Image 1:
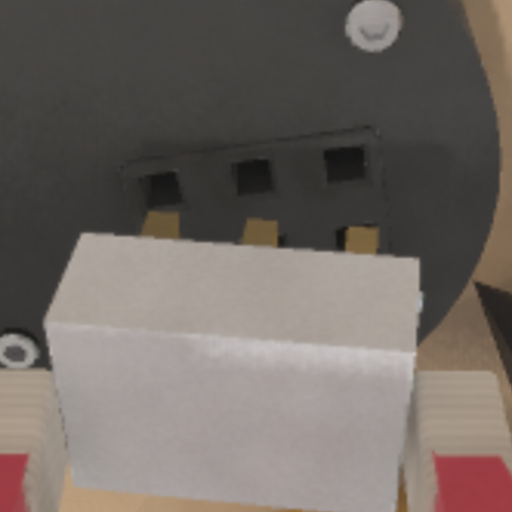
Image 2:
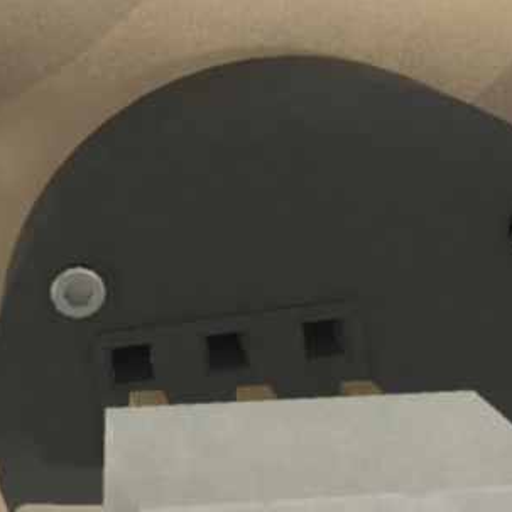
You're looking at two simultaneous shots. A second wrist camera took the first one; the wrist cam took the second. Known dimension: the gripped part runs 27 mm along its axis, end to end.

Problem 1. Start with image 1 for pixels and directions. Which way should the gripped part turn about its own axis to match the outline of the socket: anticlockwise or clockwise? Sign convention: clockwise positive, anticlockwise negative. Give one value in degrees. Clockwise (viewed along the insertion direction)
-9.3
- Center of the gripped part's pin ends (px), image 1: (262, 272)
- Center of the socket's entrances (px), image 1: (259, 219)
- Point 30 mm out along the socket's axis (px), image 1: (258, 368)
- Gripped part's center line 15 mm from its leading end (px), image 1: (245, 350)
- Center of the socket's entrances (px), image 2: (234, 397)
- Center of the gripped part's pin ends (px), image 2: (249, 450)
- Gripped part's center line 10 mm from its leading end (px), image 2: (280, 505)
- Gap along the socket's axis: 11.7 mm
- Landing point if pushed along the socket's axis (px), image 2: (231, 397)
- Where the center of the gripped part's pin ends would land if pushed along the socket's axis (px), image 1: (262, 219)
